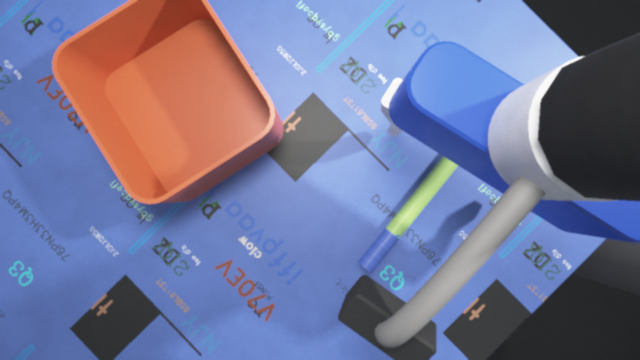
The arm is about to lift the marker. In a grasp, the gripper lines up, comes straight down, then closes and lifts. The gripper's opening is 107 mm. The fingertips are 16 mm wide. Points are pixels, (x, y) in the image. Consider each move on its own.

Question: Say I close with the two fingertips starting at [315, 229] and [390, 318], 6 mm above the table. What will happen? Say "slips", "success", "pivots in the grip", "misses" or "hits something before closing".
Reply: misses

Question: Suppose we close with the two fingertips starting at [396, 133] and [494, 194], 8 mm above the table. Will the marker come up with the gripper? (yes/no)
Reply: yes

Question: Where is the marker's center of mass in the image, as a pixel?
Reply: [412, 208]
